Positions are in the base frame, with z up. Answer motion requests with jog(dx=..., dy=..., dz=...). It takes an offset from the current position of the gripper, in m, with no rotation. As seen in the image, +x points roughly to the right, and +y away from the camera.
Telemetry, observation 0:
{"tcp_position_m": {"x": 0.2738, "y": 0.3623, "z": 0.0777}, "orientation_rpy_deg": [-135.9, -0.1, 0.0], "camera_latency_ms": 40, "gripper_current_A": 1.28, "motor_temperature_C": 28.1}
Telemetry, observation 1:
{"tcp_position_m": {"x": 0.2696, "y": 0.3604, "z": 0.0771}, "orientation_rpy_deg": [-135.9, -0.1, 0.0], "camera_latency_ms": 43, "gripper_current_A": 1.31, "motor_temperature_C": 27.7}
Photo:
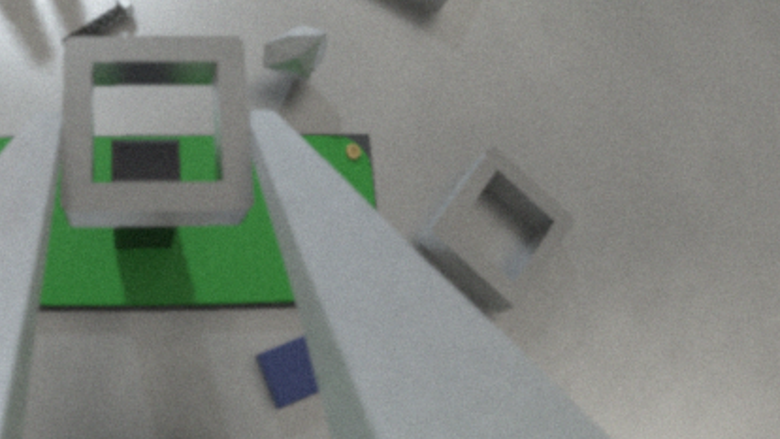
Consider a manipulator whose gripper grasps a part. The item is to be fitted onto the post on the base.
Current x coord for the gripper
0.2696 m
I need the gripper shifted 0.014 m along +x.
jog(dx=0.0140, dy=0.0000, dz=0.0000)
